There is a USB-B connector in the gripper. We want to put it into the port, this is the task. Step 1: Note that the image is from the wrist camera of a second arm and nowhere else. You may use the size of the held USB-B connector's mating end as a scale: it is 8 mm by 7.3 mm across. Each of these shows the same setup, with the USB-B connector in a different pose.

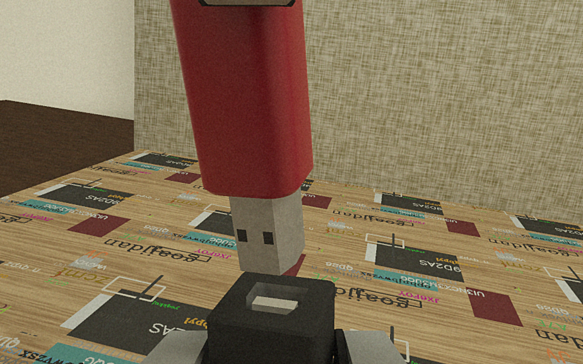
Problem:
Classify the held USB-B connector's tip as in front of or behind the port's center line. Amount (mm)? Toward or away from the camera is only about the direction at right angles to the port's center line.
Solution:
In front, 2.1 mm
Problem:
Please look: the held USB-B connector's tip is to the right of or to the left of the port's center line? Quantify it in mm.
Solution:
Left, 0.5 mm
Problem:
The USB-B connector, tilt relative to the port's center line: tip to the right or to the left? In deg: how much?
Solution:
Right, 4.4 degrees
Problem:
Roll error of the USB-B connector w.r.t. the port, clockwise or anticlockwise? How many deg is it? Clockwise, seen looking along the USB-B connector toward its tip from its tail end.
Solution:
Clockwise, 2.6 degrees
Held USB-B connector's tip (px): (270, 258)
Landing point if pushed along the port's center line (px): (271, 305)

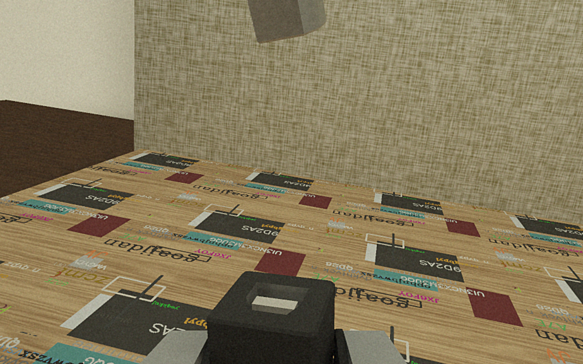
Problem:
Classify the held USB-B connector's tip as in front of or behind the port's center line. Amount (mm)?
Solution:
In front, 1.3 mm
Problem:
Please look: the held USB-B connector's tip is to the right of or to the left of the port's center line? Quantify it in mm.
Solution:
Right, 2.7 mm
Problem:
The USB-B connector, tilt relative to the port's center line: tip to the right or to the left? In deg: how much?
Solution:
Right, 11.7 degrees
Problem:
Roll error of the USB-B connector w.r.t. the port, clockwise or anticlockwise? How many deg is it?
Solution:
Clockwise, 0.3 degrees
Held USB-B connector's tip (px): (289, 34)
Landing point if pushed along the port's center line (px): (293, 301)
